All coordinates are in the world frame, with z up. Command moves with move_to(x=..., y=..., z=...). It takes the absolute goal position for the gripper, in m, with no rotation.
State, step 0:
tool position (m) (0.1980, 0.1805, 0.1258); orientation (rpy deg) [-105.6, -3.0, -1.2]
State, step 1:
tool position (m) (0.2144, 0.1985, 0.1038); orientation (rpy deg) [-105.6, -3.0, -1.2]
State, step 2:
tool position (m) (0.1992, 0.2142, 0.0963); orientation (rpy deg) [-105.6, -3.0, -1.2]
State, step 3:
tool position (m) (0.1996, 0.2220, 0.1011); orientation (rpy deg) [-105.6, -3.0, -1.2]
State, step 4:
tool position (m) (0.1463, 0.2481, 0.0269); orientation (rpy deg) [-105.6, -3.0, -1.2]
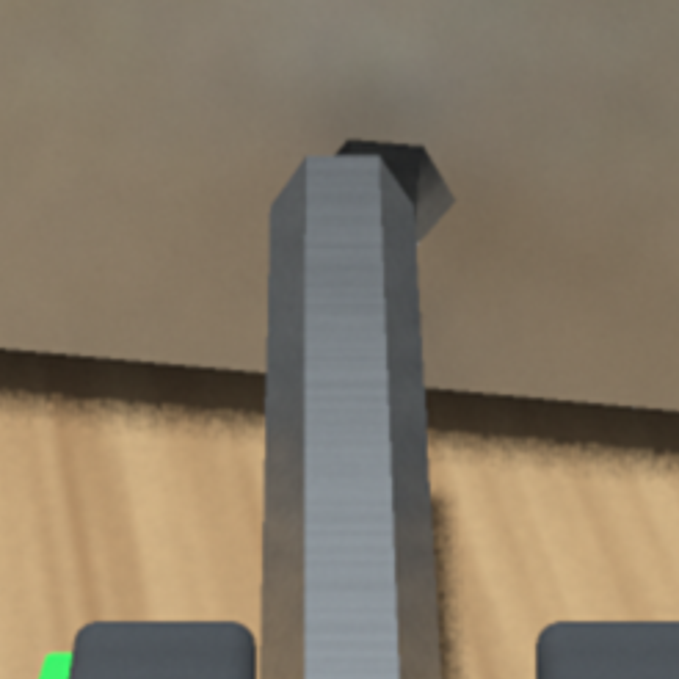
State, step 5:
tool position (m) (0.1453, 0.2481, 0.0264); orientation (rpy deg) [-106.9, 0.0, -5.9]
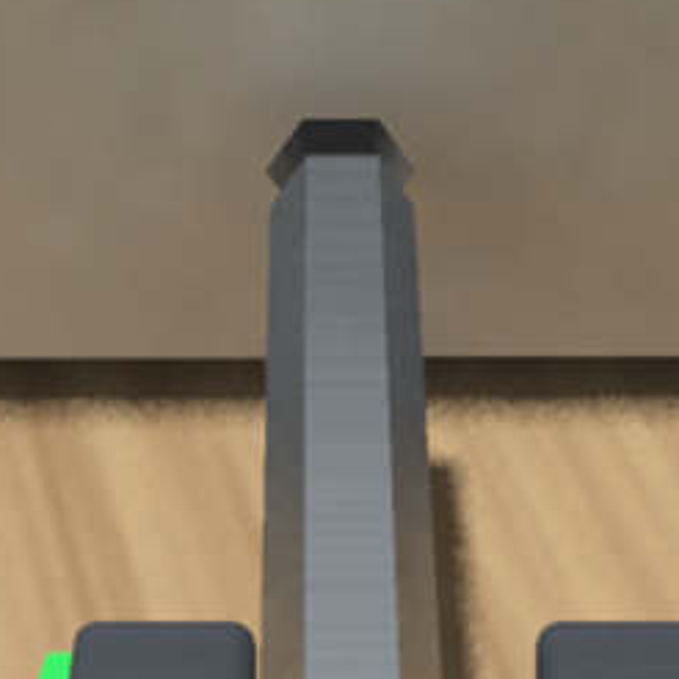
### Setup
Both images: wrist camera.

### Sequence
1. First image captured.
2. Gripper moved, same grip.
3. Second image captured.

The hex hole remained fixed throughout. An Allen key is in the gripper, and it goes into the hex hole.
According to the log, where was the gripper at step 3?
(0.1996, 0.2220, 0.1011)

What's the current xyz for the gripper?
(0.1453, 0.2481, 0.0264)
